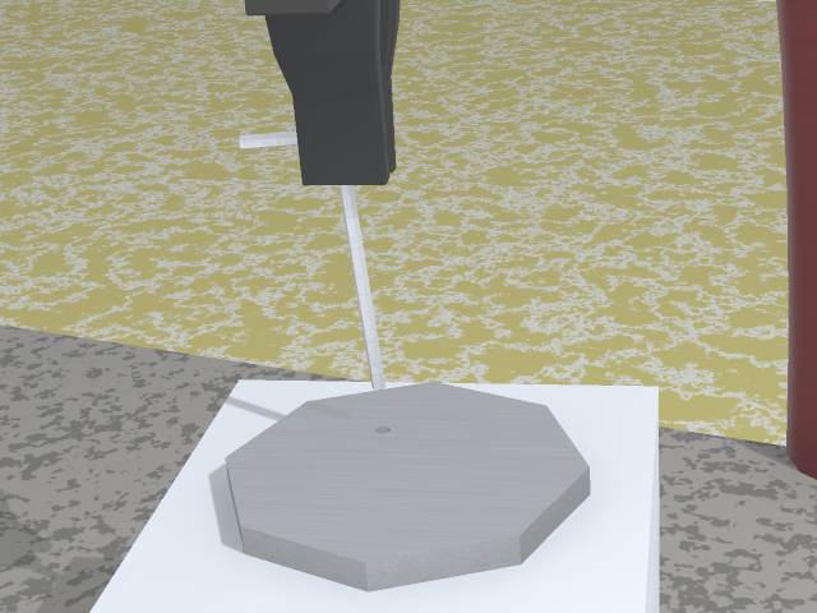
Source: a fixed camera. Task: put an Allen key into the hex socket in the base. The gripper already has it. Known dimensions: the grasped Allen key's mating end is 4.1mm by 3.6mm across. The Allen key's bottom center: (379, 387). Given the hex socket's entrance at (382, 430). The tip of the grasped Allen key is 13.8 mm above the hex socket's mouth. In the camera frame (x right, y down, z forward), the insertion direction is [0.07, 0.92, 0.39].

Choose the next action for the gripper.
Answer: Tilt the Allen key's rear end 4° right and 2° farther from the camera, pivoting on its bottom. Then push it straight in.
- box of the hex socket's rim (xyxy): [374, 426, 390, 433]
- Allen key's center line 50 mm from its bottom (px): (352, 228)
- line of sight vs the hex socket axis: 63°
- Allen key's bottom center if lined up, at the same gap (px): (378, 387)
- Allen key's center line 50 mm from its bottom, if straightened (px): (365, 224)
